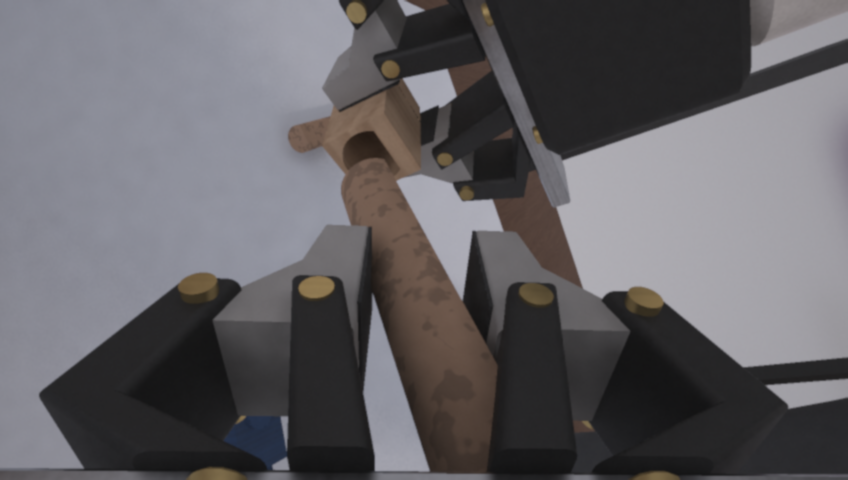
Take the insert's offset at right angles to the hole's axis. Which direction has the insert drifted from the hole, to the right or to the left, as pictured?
It has drifted to the right.
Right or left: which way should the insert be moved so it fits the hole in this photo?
left
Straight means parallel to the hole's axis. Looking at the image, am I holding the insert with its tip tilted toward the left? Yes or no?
Yes
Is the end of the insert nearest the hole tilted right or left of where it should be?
left
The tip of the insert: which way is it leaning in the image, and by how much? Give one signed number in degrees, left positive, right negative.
15°
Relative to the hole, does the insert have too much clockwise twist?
Yes.
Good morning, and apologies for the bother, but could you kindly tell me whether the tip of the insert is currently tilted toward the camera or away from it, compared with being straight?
Away
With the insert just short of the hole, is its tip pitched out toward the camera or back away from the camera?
Back away from the camera
